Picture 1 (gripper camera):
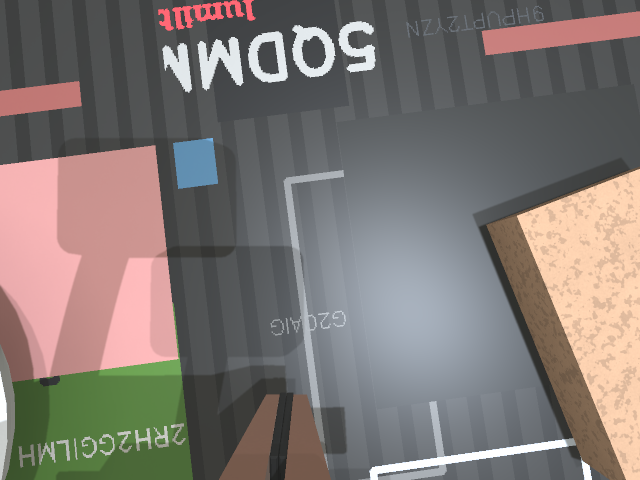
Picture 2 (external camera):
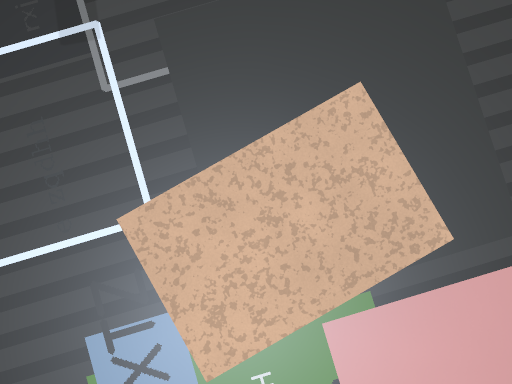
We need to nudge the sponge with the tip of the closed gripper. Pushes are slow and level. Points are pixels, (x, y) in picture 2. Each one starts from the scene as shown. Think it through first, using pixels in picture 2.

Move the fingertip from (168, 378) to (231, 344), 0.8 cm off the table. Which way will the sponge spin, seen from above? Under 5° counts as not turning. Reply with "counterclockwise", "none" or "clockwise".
Center of mass: (283, 229)
Looking along the push, its line passes 3.0 cm right of the center of mass.
Pushing on the right turns it counterclockwise.
Answer: counterclockwise

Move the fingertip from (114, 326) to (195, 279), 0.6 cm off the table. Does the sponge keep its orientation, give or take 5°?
Center of mass: (283, 229)
The line of the push goes through the center of mass.
That leaves almost no lever to turn it.
Answer: Yes.

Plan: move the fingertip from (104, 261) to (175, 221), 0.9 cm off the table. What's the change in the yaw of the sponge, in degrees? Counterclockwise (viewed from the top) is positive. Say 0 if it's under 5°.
Center of mass: (283, 229)
Looking along the push, its line passes 2.5 cm left of the center of mass.
Pushing on the left turns it clockwise.
Answer: -11

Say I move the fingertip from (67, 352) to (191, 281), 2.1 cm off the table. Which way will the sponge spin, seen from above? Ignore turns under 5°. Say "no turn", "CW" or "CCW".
Center of mass: (283, 229)
The line of the push goes through the center of mass.
That leaves almost no lever to turn it.
Answer: no turn
